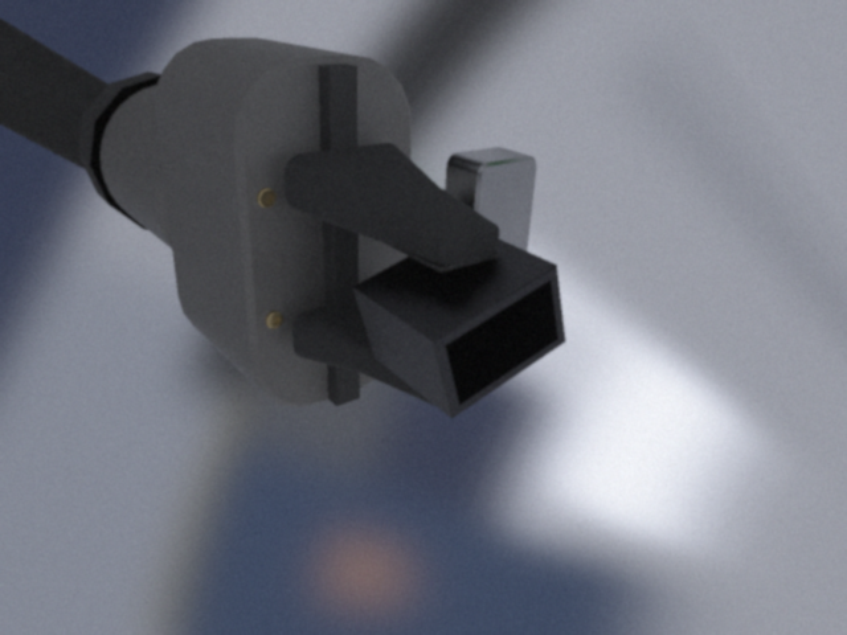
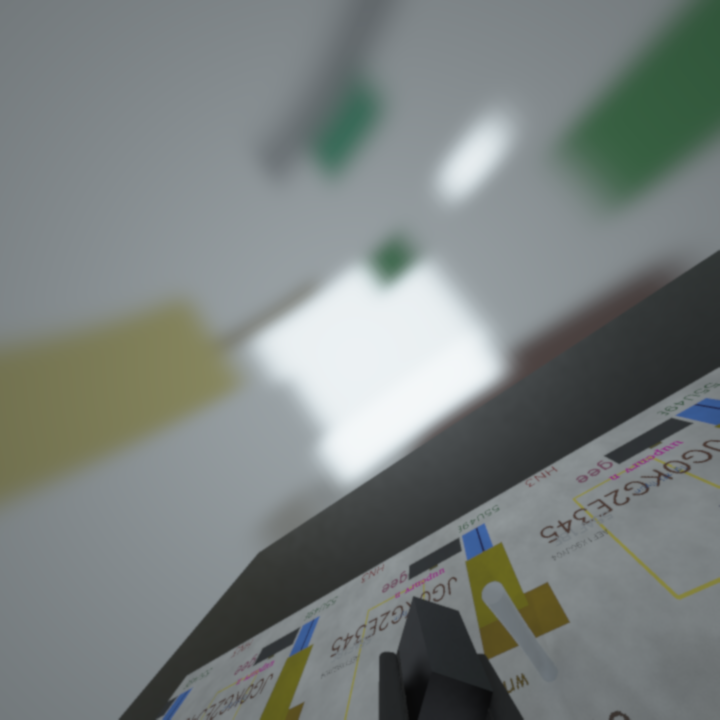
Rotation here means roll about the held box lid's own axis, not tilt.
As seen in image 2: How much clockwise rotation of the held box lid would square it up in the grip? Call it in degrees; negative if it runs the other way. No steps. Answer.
-16.8
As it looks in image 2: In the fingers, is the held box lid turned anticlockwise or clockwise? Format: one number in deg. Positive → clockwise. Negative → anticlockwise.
16.8
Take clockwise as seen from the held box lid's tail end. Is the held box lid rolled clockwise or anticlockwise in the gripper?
clockwise
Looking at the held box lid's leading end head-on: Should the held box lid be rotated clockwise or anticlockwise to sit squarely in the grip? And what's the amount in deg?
clockwise, 16.8 degrees
